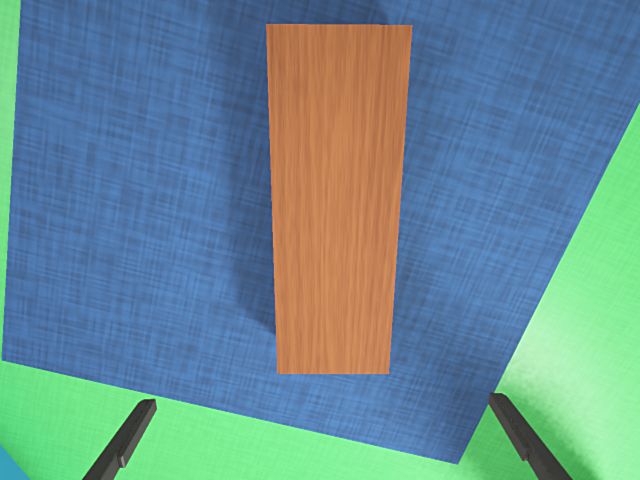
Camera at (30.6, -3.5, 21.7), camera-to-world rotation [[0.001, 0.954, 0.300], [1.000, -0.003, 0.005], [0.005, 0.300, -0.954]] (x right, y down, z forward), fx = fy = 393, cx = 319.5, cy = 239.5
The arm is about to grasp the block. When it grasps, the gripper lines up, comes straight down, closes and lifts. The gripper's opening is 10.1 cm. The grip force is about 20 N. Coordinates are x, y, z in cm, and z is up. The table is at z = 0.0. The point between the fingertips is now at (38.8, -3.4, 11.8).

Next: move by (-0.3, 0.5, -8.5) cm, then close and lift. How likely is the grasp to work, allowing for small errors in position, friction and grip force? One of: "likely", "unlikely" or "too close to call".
too close to call

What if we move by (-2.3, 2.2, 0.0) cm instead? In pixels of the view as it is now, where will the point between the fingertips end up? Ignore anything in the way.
(400, 333)

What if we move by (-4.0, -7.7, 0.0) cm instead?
(41, 279)

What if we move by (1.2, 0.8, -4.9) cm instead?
(338, 345)

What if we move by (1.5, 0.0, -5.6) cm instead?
(321, 343)
